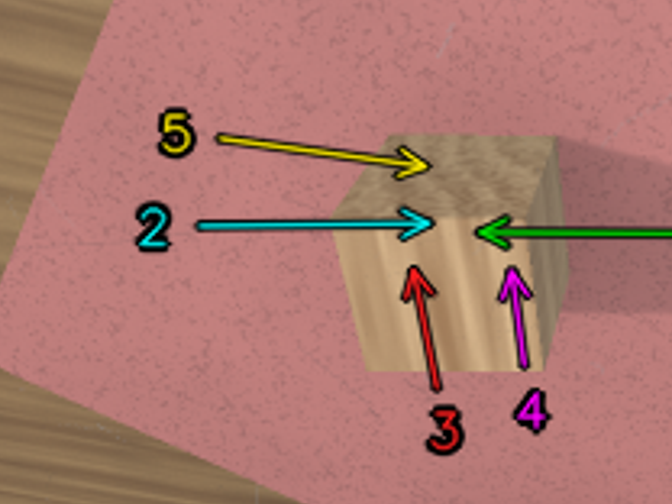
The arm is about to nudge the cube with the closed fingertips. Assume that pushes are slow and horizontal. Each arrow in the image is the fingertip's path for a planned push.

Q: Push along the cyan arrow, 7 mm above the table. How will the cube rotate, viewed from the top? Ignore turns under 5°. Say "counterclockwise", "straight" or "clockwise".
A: straight

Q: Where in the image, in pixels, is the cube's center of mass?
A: [464, 249]

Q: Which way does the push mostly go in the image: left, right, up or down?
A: right

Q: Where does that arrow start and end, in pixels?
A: From [199, 225] to [428, 223]
